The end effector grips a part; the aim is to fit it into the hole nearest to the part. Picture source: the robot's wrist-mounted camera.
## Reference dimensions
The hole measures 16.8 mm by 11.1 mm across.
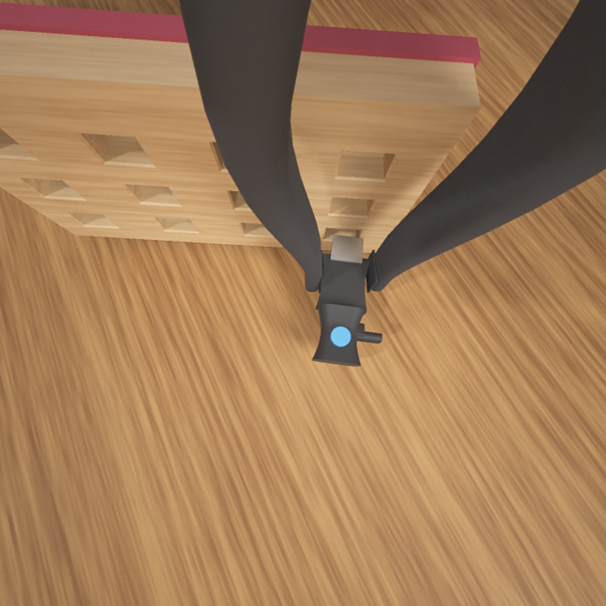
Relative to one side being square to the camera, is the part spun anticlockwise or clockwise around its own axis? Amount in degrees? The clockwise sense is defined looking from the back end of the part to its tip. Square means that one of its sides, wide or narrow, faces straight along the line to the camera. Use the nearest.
7.1 degrees clockwise
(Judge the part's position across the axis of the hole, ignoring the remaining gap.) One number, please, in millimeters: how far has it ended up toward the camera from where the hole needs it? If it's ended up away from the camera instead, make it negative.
-1.5 mm
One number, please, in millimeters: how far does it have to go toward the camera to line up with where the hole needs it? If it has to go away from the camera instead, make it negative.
+1.5 mm
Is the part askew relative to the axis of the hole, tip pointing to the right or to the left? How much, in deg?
4.5 degrees right
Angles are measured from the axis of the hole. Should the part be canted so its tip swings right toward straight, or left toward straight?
Left
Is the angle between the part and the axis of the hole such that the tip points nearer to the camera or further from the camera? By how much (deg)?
1.0 degrees further
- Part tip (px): (347, 240)
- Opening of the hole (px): (341, 235)
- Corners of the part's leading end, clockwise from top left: (334, 234), (363, 238), (359, 246), (332, 243)
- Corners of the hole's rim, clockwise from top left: (325, 228), (361, 230), (355, 242), (323, 240)
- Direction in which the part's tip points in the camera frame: [0.13, -0.95, 0.27]
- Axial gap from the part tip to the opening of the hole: 2.1 mm
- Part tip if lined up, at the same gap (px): (341, 239)
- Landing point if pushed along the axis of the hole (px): (347, 237)
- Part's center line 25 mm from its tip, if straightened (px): (346, 288)
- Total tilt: 4.6 degrees
